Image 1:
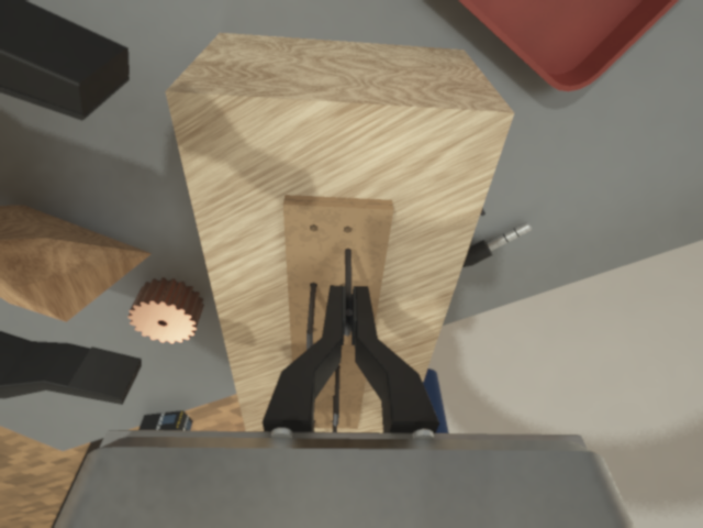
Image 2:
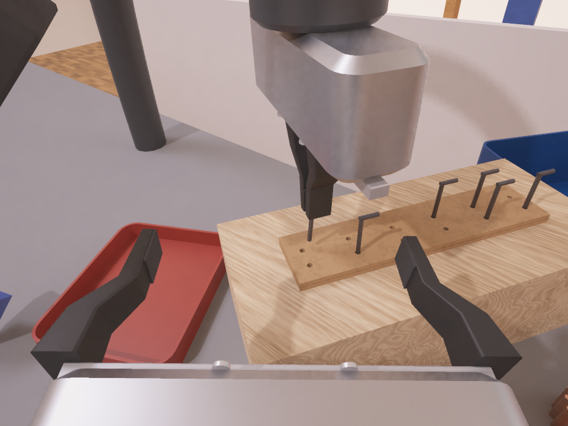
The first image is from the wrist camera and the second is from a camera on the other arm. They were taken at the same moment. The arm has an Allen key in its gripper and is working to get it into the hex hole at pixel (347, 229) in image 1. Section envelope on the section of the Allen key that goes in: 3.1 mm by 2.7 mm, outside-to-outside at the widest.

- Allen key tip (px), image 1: [347, 250]
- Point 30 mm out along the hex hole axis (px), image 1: [348, 281]
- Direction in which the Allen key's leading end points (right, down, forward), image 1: [-0.01, -0.73, 0.68]
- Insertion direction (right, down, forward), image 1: [-0.01, -0.67, 0.74]
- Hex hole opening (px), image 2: [302, 250]
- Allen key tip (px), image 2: [309, 240]
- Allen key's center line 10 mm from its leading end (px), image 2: [310, 228]
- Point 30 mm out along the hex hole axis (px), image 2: [301, 214]
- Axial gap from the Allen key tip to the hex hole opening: 7 mm
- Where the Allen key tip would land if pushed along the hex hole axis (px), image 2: [309, 248]
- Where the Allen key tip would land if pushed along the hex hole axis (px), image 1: [347, 239]
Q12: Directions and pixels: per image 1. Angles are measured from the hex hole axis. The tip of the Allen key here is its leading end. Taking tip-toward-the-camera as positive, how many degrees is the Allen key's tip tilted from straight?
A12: 5 degrees
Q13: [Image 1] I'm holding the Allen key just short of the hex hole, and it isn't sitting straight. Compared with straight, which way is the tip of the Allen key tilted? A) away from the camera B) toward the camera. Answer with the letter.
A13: B
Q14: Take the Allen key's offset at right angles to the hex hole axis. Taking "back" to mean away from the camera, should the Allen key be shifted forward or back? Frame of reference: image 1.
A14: forward
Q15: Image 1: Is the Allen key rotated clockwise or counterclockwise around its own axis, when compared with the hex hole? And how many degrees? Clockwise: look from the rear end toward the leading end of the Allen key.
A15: Hard to tell from this view: probably between 27° clockwise and 15° counterclockwise. A closer look or another angle would help.
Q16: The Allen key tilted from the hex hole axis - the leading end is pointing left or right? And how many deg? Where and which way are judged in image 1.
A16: 0°
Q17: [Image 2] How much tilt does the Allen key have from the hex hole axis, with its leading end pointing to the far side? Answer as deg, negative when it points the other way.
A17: -2
